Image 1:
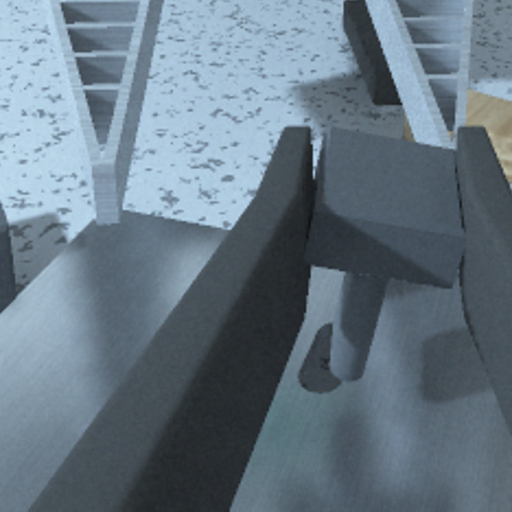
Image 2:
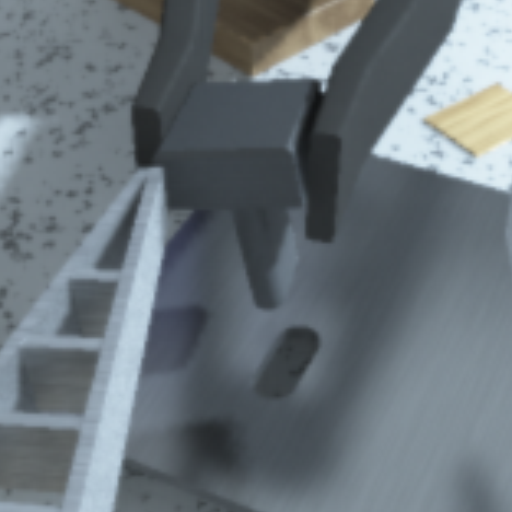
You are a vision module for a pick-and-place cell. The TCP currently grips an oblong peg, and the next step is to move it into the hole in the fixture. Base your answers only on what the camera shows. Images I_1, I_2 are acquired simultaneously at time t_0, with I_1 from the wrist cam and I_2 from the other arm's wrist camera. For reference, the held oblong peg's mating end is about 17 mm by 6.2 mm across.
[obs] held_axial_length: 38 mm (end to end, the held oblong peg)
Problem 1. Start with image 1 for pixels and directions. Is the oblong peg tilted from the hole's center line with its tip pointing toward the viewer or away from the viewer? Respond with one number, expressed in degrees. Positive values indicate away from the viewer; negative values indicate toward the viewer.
3
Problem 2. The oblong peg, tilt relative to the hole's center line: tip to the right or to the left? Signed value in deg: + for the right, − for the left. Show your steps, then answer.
Tip at (347, 346)
30 mm back along its center line: (382, 212)
If it were straight, that would be at (353, 204)
The difference has a component of 29.4 px to the right
At about 5.95 px/mm, that's 29.4 / 5.95 = 4.9 mm
Its top leans asin(4.9 / 30) = 9° that way, so its tip points to the left
Answer: -9
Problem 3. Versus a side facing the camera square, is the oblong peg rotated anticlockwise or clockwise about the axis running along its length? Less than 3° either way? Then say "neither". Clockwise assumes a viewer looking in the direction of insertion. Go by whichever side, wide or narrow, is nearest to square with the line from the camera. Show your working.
Across its tip, its midline runs from (335, 344) to (359, 348)
Square to the camera, that would run from (335, 343) to (359, 350)
So it's rolled about 8° anticlockwise
Answer: Anticlockwise
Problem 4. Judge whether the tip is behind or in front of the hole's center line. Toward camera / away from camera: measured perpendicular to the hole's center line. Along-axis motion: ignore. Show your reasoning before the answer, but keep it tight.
Image 1: tip at (347, 346), hole at (329, 355)
Image 2: tip at (277, 282), hole at (286, 361)
Let g be the gap along the axis, d the offset away from image 1's camera, and s the offset to the right in image 1
s ≈ 3.4 mm
In image 1 it looks 1.5 mm out along the axis: 0.74 g + 0.68 d - 0.01 s = 1.5
In image 2 it looks 15.1 mm out along the axis: 0.65 g - 0.75 d + 0.15 s = 15.1
Solving: g = 11.1 mm, d = -9.8 mm
Answer: In front
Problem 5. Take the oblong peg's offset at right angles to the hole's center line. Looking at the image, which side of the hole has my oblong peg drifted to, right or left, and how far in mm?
Right, 3.4 mm
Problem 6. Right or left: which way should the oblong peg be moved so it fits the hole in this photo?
left
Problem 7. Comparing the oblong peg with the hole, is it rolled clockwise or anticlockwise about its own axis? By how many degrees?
Anticlockwise, 14°
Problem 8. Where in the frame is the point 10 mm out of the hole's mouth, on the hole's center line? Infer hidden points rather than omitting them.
(330, 313)
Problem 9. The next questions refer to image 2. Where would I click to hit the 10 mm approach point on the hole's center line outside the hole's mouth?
(285, 326)
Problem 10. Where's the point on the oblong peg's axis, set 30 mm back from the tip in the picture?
(246, 151)
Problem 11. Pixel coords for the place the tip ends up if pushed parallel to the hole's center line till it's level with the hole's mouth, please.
(278, 321)
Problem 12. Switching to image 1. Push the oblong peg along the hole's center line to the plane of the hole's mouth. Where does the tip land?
(345, 395)
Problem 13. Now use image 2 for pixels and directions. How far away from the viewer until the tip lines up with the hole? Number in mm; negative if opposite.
-10.3
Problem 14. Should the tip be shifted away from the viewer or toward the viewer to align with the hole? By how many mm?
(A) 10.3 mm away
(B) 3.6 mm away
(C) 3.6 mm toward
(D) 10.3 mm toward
D
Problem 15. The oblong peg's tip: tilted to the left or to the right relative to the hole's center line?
Right
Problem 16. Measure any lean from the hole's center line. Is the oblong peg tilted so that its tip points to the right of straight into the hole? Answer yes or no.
yes
